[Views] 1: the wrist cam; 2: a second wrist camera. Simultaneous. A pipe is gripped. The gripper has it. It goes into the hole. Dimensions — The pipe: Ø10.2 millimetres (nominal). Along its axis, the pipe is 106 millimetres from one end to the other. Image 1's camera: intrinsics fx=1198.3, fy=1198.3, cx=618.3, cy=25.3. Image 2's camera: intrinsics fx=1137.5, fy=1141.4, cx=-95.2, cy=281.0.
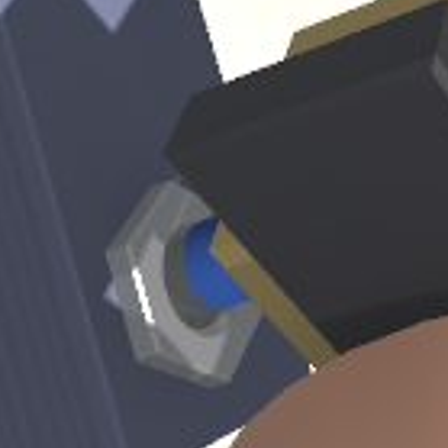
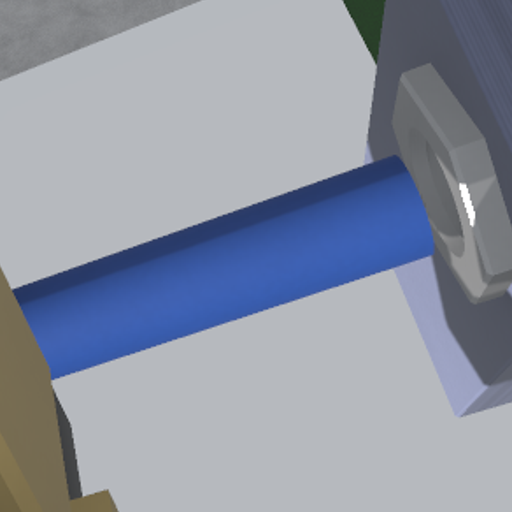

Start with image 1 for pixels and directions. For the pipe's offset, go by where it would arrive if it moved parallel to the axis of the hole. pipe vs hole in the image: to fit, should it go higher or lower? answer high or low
low

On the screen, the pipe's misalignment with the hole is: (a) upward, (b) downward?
(a) upward
